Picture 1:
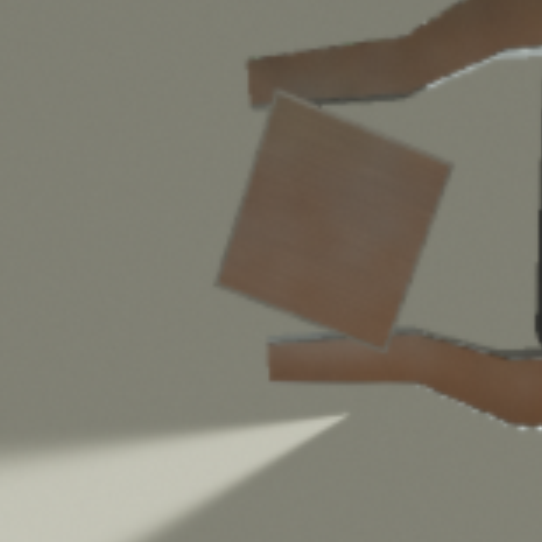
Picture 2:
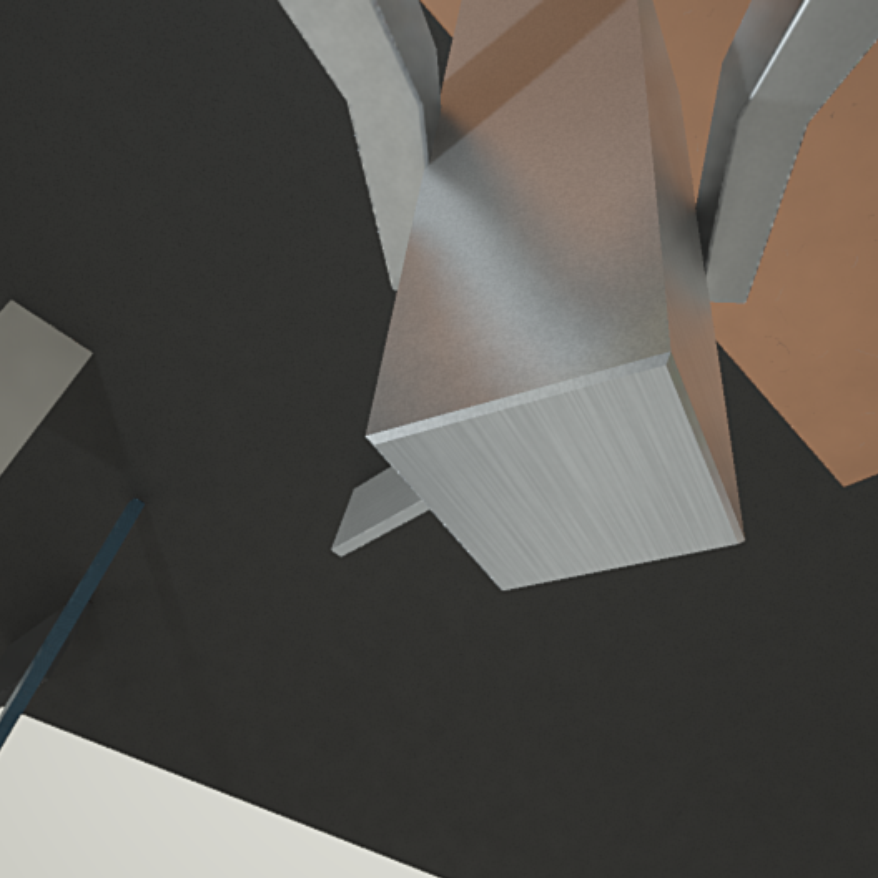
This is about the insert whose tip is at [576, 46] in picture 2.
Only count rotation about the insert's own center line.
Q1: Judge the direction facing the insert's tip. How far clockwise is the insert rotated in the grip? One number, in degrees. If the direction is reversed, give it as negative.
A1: +24
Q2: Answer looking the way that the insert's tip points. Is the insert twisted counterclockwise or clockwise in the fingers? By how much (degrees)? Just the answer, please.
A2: 24 deg counterclockwise
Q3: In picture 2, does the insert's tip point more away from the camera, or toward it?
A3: away
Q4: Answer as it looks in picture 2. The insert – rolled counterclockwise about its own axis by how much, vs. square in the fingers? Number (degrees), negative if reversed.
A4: +24
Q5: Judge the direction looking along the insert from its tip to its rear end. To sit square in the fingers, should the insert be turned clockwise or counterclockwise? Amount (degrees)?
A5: 24 deg counterclockwise
